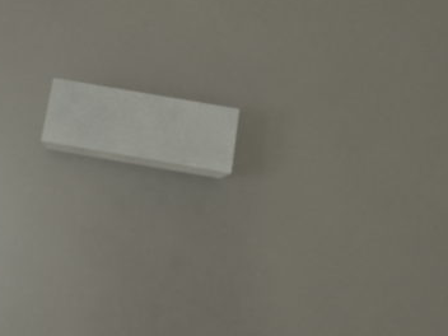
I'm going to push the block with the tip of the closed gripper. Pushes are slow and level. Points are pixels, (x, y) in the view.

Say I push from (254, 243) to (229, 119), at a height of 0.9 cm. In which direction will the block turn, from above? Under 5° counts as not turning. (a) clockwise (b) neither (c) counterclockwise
c
